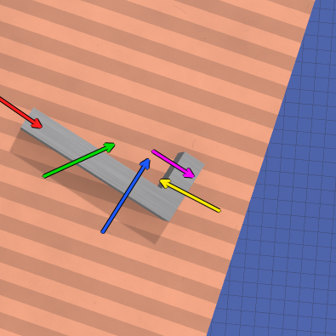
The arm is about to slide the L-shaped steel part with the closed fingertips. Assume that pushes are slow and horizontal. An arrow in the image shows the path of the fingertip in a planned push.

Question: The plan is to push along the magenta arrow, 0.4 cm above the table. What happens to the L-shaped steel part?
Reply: It slides, and turns clockwise by about 5° (seen from above).
